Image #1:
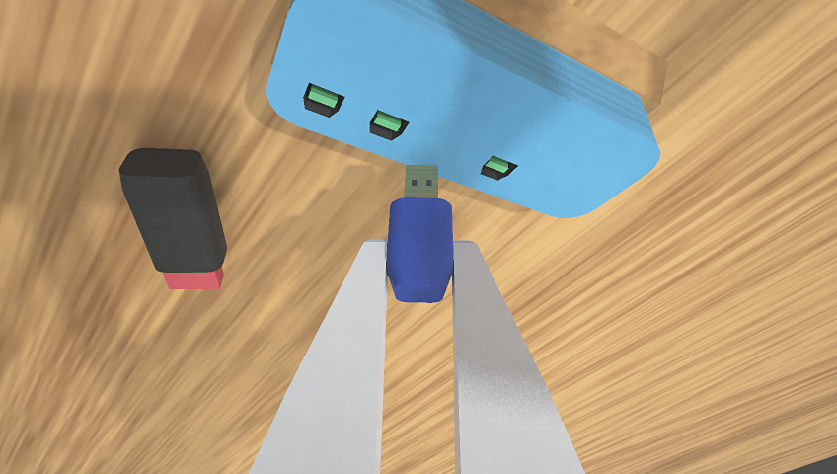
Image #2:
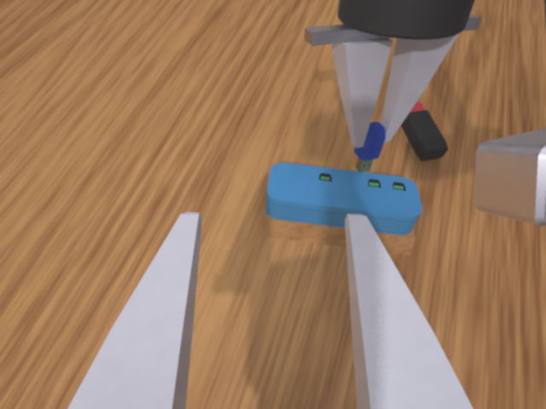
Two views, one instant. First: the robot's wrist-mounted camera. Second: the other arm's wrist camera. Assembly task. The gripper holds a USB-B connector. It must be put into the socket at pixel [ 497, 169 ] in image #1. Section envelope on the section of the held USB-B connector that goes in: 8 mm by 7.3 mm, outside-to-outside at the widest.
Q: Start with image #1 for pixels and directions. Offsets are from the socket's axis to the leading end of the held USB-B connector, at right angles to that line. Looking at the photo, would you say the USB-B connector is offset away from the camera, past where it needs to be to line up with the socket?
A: No
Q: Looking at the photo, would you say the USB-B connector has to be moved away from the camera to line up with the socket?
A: Yes
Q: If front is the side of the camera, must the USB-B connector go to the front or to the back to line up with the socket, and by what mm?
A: To the back, 11.4 mm.
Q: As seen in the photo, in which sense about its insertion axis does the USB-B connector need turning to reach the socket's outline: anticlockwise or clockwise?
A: clockwise
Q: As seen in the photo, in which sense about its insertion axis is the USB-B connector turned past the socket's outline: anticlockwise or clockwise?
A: anticlockwise
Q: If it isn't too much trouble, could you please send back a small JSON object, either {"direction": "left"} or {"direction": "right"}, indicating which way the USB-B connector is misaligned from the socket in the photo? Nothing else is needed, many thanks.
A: {"direction": "left"}
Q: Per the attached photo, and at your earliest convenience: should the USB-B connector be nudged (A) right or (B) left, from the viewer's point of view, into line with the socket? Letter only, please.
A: A
